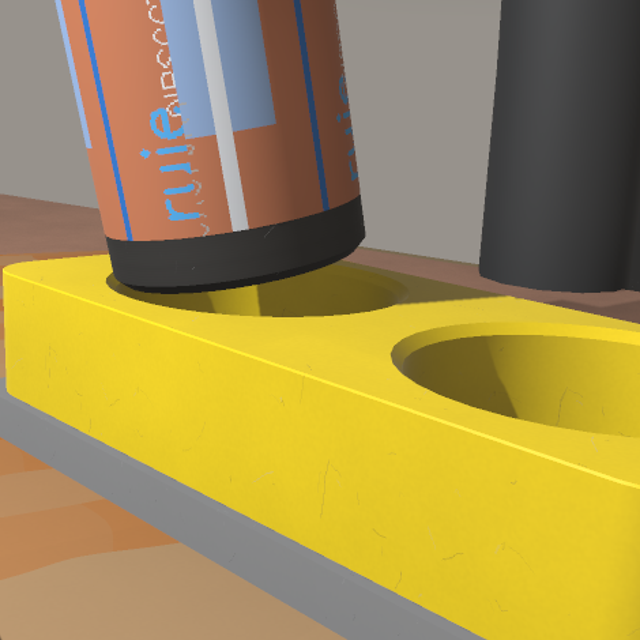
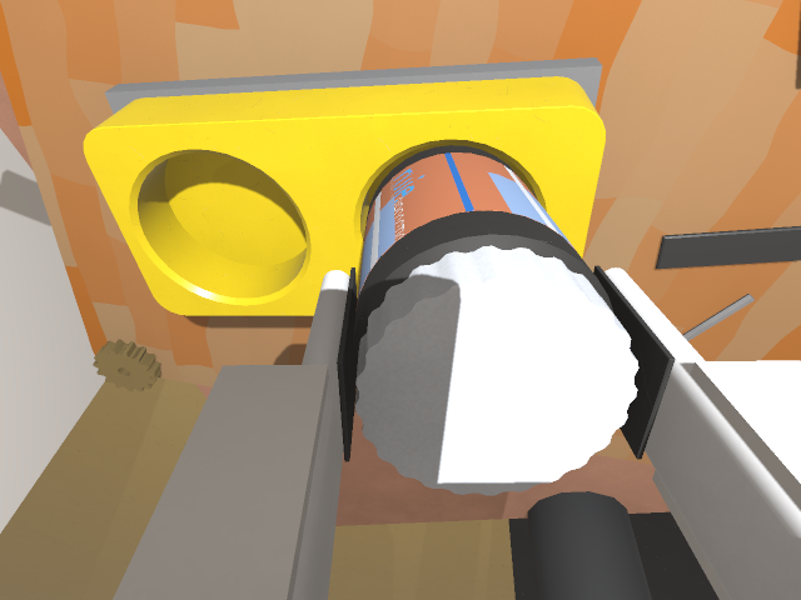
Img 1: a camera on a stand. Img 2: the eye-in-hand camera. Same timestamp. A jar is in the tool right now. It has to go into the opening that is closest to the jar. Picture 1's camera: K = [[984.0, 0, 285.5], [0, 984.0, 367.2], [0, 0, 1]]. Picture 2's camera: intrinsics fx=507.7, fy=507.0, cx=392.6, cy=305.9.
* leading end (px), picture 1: [241, 261]
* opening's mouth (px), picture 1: [258, 282]
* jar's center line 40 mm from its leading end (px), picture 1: [208, 65]
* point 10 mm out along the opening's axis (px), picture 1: [260, 236]
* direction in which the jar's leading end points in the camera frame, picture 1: [0.15, 0.94, 0.31]
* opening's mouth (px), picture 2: [448, 232]
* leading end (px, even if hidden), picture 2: [448, 227]
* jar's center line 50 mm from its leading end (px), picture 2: [469, 304]
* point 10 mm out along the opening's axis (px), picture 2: [448, 249]
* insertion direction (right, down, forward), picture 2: [0.09, -0.65, 0.76]
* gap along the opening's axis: 5.1 mm
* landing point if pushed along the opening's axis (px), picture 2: [448, 219]
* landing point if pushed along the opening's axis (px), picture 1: [240, 285]
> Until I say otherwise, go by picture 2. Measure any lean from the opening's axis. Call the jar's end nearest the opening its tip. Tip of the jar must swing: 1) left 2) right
2
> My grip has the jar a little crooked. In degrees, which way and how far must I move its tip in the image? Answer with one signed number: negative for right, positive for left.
-6°
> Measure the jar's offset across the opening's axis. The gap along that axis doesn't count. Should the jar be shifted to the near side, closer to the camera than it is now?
No
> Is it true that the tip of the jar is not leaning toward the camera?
Yes
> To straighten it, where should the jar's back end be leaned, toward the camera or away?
It should be leaned away from the camera.
